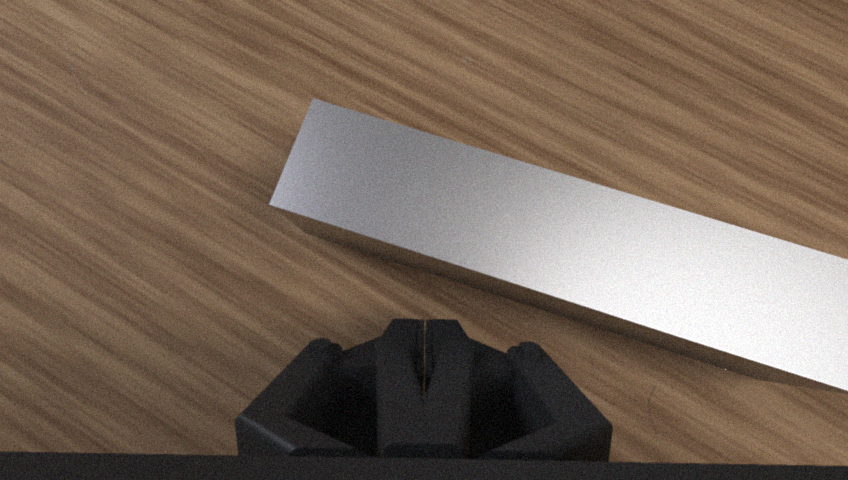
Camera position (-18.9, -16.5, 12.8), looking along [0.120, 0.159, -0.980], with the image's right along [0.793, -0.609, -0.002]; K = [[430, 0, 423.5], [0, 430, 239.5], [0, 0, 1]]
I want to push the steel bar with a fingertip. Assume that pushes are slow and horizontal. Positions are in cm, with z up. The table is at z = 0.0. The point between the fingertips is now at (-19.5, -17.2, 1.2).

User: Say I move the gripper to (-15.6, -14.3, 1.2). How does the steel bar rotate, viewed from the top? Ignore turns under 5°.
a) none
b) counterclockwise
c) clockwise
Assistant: c
